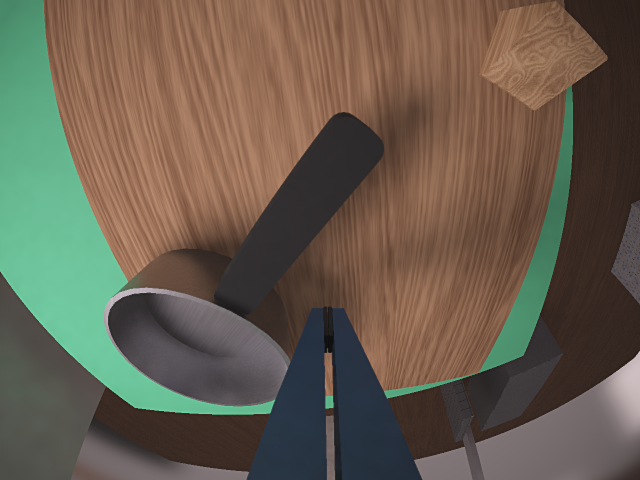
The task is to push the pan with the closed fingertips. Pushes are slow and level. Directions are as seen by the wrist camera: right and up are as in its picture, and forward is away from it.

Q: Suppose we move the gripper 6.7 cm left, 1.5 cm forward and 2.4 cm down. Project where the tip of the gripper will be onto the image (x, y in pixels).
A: (221, 342)

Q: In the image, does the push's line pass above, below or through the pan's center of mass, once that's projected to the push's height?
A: Through it

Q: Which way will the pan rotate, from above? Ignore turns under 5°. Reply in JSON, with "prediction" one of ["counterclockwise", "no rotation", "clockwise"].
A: {"prediction": "no rotation"}
